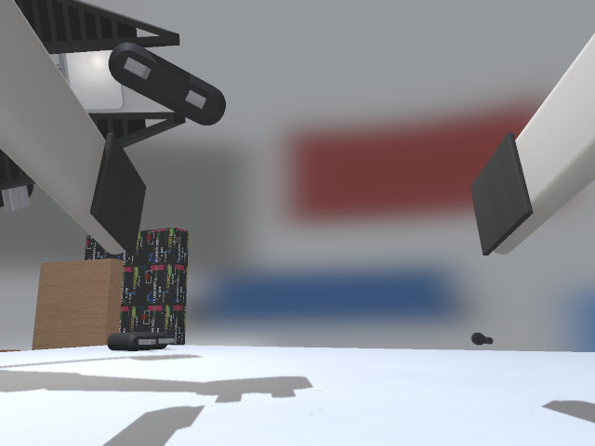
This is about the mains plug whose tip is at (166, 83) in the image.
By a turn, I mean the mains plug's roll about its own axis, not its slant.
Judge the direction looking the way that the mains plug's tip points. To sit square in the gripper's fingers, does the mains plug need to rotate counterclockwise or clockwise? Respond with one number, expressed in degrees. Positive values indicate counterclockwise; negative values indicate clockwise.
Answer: -29
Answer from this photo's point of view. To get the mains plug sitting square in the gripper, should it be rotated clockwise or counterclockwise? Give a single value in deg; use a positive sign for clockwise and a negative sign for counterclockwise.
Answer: -29
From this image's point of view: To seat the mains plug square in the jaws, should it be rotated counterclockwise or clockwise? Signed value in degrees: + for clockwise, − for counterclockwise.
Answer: -29
